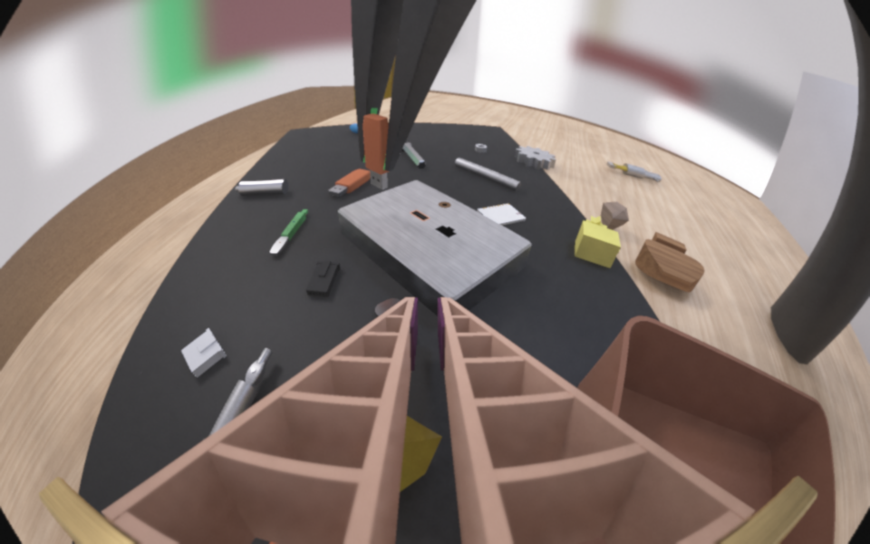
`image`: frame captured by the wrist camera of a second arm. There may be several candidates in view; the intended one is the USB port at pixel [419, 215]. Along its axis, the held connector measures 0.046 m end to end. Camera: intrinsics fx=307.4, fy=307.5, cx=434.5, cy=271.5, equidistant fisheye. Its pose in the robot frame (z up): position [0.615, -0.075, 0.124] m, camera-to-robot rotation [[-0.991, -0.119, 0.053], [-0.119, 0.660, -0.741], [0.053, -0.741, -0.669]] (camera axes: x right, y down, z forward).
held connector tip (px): (379, 185)
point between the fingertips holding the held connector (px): (376, 165)
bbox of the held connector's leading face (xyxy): [370, 181, 387, 190]
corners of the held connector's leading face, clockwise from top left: (370, 183), (376, 181), (387, 187), (382, 190)
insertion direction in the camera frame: [-0.05, 0.74, 0.67]
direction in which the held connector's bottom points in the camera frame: [-0.05, 0.70, 0.71]
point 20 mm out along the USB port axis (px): (420, 188)
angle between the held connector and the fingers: 15°
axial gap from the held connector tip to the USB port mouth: 17.5 mm
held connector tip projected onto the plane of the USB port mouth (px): (380, 208)
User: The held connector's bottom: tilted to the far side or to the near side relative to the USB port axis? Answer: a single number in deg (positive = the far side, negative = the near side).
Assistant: 3
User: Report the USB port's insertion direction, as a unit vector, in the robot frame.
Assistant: [0.00, 0.00, -1.00]
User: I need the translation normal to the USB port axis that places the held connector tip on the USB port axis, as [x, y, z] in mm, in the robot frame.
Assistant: [-27.7, 3.7, 0.0]
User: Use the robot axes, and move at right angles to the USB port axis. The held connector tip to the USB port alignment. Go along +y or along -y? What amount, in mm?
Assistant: 3.7 mm +y
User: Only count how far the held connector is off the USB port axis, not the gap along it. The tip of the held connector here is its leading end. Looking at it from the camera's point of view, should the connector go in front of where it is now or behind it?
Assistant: front
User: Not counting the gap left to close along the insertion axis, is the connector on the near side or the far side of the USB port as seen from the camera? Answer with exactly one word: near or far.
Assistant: far
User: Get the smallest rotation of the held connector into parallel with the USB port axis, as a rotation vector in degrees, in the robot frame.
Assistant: [3, 0, 0]
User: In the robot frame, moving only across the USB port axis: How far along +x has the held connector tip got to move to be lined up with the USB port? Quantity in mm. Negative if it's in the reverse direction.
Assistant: -27.7
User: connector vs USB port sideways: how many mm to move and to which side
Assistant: 26.2 mm, right
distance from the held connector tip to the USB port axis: 27.9 mm
